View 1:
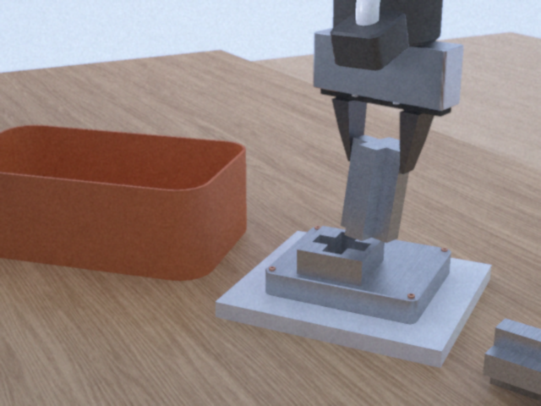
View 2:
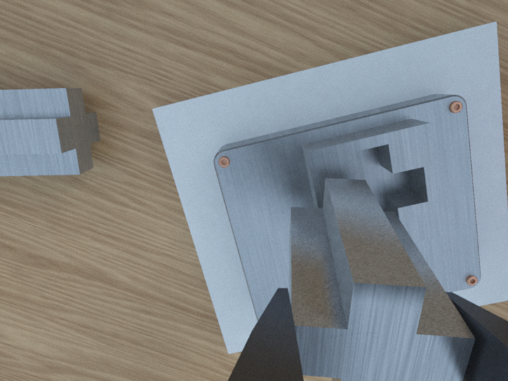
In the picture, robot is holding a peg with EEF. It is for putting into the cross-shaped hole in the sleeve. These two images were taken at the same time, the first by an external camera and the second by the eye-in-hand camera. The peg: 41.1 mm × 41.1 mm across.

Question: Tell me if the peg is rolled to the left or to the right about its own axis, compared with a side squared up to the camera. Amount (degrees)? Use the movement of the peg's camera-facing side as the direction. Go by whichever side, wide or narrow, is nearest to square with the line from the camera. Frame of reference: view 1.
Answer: Left, 31°

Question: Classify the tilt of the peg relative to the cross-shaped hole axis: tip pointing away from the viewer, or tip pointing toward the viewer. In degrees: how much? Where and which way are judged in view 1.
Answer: Toward, 2°

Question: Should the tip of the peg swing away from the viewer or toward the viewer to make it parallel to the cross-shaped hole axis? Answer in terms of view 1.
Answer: Away

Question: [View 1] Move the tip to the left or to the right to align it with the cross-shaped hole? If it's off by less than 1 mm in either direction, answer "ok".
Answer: Left

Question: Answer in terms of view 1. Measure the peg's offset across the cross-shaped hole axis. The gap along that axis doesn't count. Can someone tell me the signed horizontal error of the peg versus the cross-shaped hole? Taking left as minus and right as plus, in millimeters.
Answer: +19.8 mm

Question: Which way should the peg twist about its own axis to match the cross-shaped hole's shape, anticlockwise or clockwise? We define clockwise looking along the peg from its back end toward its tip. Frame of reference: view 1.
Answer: Anticlockwise

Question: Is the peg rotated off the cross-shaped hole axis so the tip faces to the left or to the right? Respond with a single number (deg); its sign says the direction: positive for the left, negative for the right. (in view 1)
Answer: 6

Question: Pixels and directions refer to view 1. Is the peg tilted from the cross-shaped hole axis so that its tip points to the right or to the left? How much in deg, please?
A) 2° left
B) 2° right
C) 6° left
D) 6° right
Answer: C

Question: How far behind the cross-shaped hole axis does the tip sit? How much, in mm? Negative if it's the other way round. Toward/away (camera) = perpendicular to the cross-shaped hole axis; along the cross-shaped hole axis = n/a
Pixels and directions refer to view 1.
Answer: -0.4
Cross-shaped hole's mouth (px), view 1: [341, 242]
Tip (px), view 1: [368, 232]
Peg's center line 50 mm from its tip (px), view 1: [379, 167]
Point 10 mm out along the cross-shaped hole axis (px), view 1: [341, 230]
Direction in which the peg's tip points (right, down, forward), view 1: [-0.11, 0.94, 0.32]
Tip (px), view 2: [340, 226]
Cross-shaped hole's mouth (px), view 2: [376, 195]
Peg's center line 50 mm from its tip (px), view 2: [362, 306]
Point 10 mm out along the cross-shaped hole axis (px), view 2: [384, 202]
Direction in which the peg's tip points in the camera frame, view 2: [0.09, -0.36, 0.93]
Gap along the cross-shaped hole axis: 9.5 mm
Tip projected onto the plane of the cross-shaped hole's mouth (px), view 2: [335, 218]
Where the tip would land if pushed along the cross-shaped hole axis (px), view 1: [368, 244]
